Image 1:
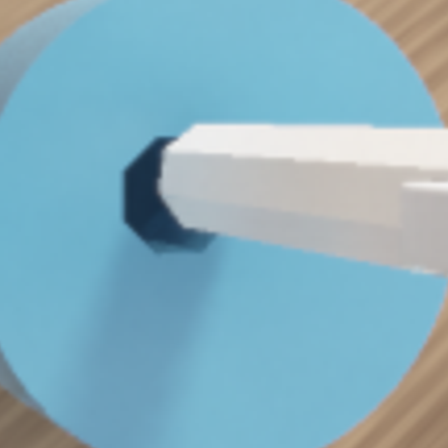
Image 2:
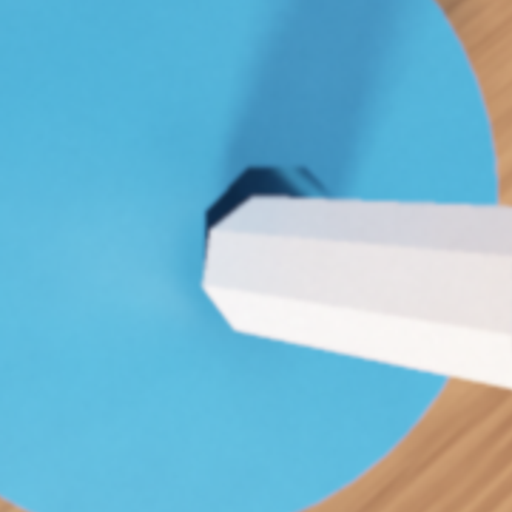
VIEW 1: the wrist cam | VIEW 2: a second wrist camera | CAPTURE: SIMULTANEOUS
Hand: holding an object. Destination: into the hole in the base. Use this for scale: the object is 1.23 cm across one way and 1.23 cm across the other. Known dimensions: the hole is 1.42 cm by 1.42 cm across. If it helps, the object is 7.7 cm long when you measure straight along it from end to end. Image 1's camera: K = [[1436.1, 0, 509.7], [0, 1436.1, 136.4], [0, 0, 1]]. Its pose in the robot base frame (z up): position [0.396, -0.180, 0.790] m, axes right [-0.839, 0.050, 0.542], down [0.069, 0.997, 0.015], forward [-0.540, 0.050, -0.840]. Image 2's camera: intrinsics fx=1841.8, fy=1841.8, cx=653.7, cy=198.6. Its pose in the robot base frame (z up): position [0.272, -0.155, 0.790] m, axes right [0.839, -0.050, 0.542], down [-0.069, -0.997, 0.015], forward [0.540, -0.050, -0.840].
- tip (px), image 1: (211, 177)
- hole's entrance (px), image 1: (179, 194)
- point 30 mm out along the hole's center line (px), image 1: (280, 209)
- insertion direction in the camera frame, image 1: [-0.54, -0.02, 0.84]
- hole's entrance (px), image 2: (277, 240)
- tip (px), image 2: (270, 266)
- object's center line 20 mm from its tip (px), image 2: (357, 276)
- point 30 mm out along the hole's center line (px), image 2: (412, 253)
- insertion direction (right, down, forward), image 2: [-0.54, -0.02, 0.84]
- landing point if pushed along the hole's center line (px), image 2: (253, 263)
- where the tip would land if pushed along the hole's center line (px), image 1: (198, 176)
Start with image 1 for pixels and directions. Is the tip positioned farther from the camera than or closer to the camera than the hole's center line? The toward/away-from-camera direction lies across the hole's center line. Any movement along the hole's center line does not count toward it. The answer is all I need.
farther
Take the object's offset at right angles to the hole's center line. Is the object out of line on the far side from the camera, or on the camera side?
On the far side from the camera, 2.0 mm.
